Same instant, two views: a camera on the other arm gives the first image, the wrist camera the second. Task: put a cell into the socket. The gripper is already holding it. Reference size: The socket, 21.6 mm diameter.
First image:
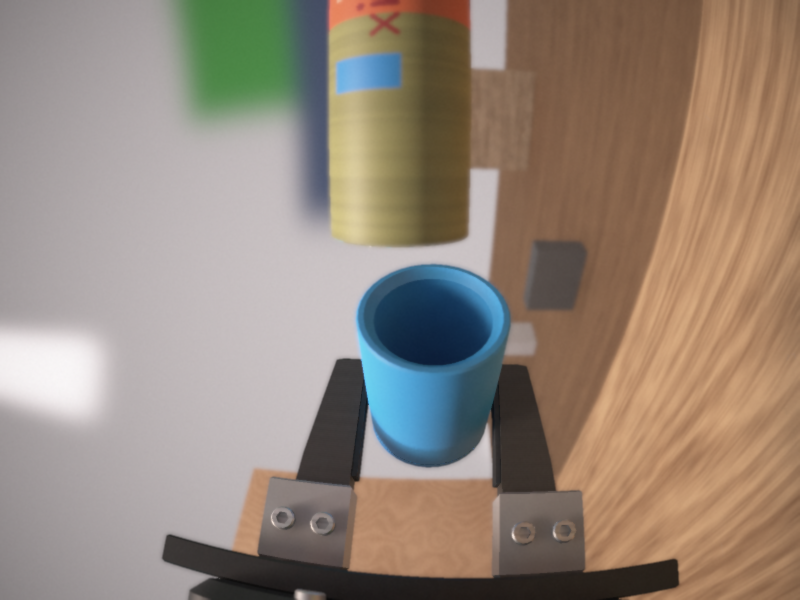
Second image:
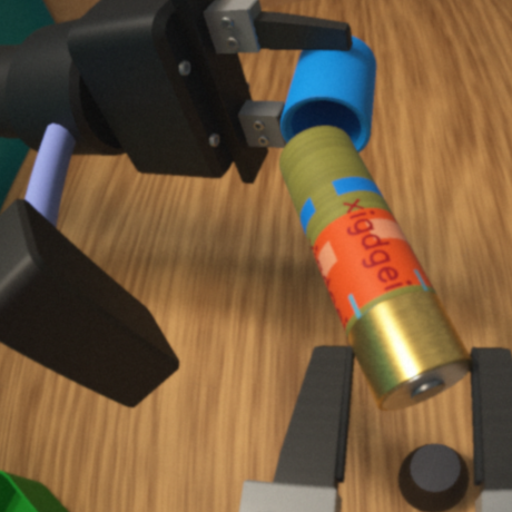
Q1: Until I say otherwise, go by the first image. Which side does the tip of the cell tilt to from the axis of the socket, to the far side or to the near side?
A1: Near side
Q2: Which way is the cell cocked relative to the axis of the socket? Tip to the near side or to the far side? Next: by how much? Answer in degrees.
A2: 25° to the near side
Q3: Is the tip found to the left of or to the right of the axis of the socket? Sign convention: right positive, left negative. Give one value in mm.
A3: -5
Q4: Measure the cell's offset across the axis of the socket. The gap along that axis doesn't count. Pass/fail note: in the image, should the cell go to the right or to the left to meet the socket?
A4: To the right
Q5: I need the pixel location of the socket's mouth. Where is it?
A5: (433, 311)
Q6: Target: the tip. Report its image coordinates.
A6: (400, 235)
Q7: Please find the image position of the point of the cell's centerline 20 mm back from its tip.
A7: (400, 104)
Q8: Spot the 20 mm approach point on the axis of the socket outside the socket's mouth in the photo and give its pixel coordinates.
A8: (436, 215)
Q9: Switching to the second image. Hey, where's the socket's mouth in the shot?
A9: (325, 131)
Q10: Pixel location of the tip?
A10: (315, 155)
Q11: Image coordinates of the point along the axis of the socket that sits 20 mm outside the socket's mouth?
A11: (316, 179)
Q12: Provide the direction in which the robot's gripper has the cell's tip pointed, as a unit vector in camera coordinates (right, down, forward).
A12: [-0.38, -0.79, 0.49]
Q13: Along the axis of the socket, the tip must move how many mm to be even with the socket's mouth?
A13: 16 mm
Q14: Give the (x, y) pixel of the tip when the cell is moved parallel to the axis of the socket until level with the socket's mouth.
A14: (323, 117)
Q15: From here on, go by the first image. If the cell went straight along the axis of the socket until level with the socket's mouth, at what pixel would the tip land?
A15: (402, 309)
